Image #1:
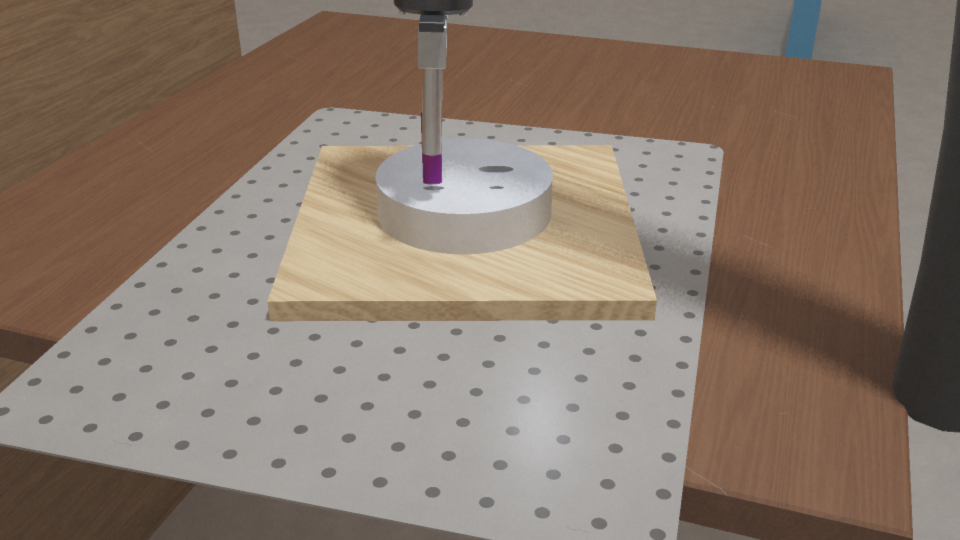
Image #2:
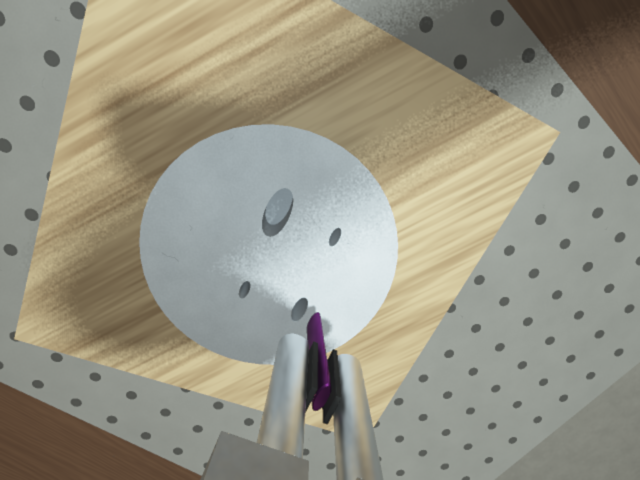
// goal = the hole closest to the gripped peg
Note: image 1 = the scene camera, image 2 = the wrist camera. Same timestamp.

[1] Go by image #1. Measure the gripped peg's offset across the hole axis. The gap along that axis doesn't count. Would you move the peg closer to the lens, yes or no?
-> No
